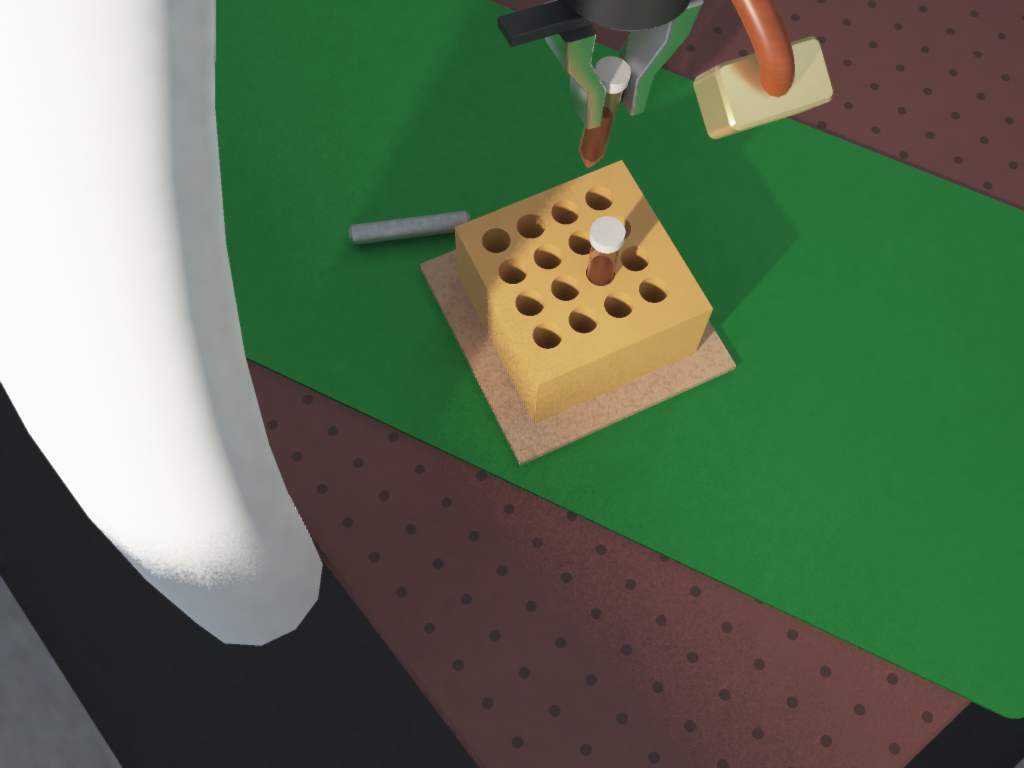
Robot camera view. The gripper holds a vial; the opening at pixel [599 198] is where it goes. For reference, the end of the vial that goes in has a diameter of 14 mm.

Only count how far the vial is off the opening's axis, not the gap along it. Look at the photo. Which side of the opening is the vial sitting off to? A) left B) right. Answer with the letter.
A
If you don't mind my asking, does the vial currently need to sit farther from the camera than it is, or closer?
closer
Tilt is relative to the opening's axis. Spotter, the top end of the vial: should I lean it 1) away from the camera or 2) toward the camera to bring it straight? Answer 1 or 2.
2
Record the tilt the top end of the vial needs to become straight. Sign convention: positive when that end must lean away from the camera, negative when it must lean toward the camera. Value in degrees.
-2°
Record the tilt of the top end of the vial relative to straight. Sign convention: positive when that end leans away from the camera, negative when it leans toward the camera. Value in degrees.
2°
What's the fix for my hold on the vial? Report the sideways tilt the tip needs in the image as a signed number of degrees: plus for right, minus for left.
4°
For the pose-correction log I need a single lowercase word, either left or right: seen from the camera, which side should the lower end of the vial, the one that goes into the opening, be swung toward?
right
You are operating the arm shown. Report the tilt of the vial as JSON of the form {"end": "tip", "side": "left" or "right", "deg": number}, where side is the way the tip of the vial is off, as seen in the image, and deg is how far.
{"end": "tip", "side": "left", "deg": 4}
